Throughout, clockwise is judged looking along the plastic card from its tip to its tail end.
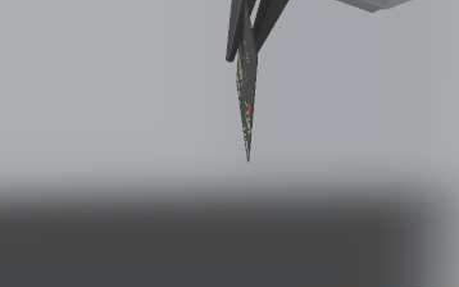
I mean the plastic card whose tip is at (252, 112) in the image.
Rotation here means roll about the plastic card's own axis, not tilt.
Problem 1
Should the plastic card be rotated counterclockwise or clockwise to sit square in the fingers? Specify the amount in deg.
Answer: clockwise, 21.8 degrees
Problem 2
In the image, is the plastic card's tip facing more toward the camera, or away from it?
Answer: toward
